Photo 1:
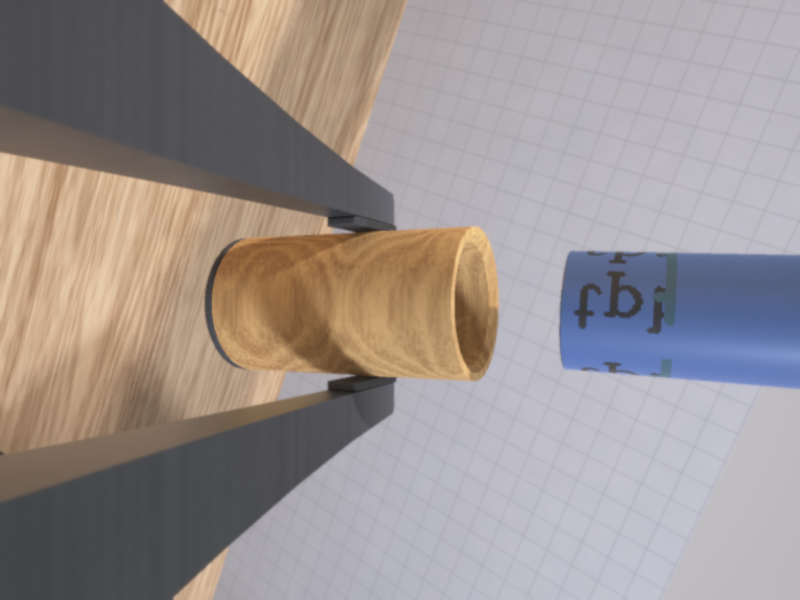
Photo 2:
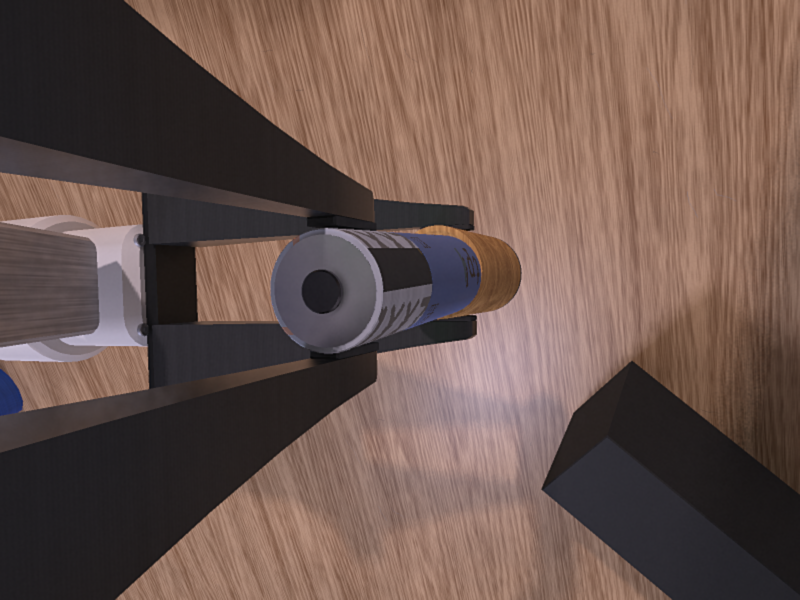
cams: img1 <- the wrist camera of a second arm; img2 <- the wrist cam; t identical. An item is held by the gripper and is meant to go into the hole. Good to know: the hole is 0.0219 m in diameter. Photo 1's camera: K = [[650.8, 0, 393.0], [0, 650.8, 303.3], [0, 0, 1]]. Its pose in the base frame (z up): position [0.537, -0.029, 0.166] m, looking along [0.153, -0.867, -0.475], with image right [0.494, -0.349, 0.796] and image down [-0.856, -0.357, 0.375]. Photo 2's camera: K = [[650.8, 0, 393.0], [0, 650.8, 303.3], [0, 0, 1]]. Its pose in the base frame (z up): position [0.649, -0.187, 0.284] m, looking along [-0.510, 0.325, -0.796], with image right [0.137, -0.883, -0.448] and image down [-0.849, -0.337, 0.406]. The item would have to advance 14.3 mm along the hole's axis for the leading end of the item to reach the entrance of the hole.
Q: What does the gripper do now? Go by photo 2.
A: Swing the item's tail end 3° toward the top of the picture and 3° further from the camera, pivoting on its tip. Move the item 1 mm toward the top of the picture and 7 mm further from the camera. Then push it straight in.

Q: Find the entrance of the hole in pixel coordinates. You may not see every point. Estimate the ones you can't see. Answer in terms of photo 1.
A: (477, 303)

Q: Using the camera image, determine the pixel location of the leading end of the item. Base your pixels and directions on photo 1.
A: (566, 309)

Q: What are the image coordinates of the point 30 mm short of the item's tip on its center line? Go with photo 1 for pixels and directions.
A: (759, 319)

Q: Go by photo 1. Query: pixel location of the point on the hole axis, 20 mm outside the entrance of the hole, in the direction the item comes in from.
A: (594, 303)

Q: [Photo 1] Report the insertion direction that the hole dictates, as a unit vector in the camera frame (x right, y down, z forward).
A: [-0.91, 0.00, 0.42]

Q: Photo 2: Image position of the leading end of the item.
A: (443, 274)

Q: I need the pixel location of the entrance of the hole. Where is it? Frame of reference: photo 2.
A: (436, 272)

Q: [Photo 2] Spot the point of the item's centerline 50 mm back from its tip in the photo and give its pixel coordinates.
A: (370, 284)

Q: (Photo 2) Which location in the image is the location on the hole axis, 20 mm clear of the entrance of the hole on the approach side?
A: (410, 271)

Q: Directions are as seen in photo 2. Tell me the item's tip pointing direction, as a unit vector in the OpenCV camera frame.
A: [0.35, -0.08, 0.93]

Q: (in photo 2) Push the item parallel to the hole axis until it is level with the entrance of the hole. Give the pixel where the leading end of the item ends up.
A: (459, 275)

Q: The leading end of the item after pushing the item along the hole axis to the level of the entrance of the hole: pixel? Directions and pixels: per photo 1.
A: (488, 309)

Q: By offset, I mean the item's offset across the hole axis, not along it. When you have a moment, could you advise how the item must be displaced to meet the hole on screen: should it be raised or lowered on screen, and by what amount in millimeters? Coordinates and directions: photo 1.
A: Raised, 1 mm

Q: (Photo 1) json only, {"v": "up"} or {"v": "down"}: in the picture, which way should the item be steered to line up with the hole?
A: {"v": "up"}
